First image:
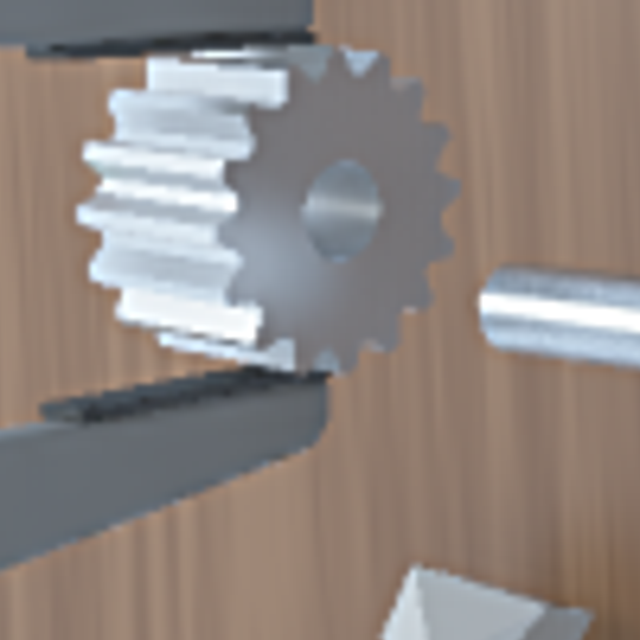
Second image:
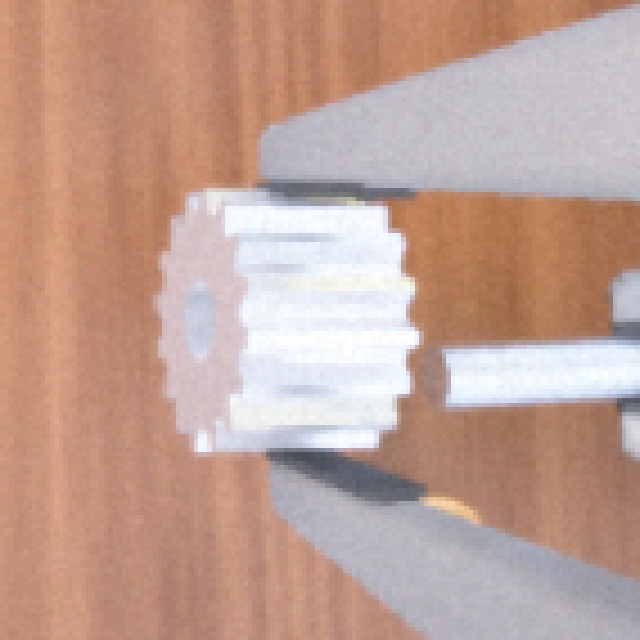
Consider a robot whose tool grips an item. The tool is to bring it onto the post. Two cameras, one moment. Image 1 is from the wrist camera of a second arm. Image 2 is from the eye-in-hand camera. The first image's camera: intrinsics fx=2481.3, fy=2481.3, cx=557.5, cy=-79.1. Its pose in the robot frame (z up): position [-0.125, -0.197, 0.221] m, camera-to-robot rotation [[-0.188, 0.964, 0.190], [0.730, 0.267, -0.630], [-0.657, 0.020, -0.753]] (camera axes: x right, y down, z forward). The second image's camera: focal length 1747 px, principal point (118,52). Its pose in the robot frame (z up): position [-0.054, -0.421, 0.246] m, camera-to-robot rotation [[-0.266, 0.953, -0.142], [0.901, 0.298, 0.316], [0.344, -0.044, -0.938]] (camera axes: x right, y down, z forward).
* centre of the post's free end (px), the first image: (512,306)
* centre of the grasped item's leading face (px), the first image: (342,211)
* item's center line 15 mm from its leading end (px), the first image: (225,195)
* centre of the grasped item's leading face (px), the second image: (356,319)
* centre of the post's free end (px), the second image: (434,377)
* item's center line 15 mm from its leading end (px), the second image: (224,319)
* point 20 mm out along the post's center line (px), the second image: (268,386)
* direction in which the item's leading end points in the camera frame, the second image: [0.95, 0.04, 0.31]
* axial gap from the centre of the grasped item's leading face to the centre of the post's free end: 12.6 mm
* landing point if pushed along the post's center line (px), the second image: (462,314)
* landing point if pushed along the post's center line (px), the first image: (451,220)
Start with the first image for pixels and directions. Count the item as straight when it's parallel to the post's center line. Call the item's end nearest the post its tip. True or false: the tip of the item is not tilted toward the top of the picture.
True
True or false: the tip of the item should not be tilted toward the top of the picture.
False
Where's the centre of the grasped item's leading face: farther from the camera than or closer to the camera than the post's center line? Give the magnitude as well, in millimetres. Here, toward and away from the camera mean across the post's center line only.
closer, 7.9 mm
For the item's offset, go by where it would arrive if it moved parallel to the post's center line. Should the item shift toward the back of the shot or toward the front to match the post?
Toward the back
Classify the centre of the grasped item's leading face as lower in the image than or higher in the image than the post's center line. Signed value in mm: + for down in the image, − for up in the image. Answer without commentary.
-6.2
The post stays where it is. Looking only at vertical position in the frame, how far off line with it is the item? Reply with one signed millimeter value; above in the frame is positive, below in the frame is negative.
+6.2 mm
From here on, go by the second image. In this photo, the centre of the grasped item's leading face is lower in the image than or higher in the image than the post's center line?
higher
